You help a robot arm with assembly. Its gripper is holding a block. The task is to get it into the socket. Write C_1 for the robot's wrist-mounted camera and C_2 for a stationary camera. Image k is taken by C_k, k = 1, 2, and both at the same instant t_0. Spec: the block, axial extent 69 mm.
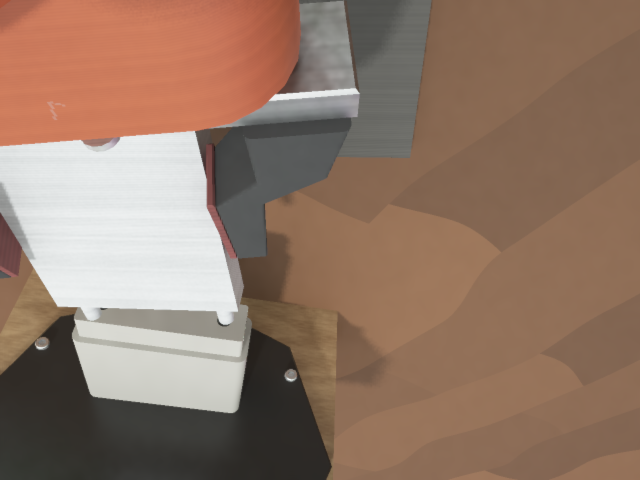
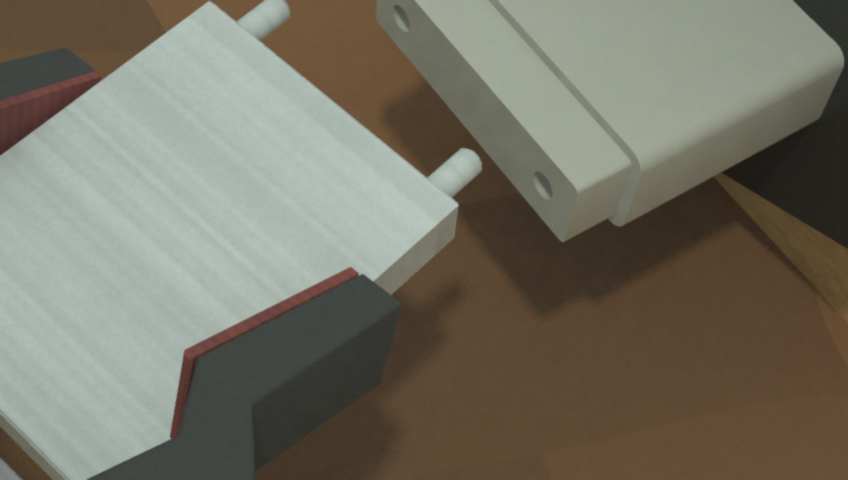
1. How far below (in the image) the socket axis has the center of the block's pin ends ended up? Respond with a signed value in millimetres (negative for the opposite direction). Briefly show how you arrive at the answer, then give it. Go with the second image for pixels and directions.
Tip at (375,79), socket at (469,99)
Gap along the axis ≈ 16.1 mm
Pushed straight in, it lands at (469,35)
Its miss has a component of 57.1 px toward the top of the picture
Scale that way ≈ 6.83 px/mm
Offset = 57.1 / 6.83 = 8.4 mm
=> -8.4
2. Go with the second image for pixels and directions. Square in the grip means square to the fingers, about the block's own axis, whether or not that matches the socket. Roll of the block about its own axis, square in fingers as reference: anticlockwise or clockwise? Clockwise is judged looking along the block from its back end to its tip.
clockwise
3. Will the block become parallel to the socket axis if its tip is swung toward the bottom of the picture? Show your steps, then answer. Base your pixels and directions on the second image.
Tip at (375,79)
50 mm back along its center line: (100,304)
If it were straight, that would be at (47,231)
The difference has a component of 88.6 px toward the bottom of the picture
At about 7.87 px/mm, that's 88.6 / 7.87 = 11.3 mm
Its back end leans asin(11.3 / 50) = 13° that way, so its tip points toward the top of the picture
=> yes
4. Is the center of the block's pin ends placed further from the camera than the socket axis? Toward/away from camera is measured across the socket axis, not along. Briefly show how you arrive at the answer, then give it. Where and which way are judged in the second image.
The second image: tip at (375,79), socket at (469,99)
The first image: tip at (160,317), socket at (164,312)
Let g be the gap along the axis, d the offset away from the second image's camera, and s the offset downward in the second image
s ≈ -8.4 mm
In the second image it looks 10.7 mm out along the axis: 0.9 g + 0.43 d + 0.01 s = 10.7
In the first image it looks -1.2 mm across the axis (right is positive): 0.75 d - 0.66 s = -1.2
Solving: g = 16.3 mm, d = -9.0 mm
=> no
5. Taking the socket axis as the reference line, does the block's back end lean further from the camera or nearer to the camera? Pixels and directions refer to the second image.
nearer
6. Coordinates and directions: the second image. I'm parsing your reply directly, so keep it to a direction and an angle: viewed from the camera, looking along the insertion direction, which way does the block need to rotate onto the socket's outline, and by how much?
counterclockwise 2°
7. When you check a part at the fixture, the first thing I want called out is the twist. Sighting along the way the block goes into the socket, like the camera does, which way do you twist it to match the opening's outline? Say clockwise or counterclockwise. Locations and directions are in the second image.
counterclockwise
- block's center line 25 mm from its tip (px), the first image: (134,254)
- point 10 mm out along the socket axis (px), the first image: (163,293)
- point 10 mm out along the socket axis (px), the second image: (414,125)
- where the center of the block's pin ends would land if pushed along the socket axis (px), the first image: (162,347)
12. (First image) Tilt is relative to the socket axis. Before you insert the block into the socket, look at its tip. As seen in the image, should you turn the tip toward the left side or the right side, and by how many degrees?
The left side, 11 degrees
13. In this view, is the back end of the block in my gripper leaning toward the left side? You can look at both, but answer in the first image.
Yes
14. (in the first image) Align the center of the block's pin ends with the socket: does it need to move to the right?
yes
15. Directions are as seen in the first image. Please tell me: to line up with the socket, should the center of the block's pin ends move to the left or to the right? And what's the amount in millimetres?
1.3 mm right
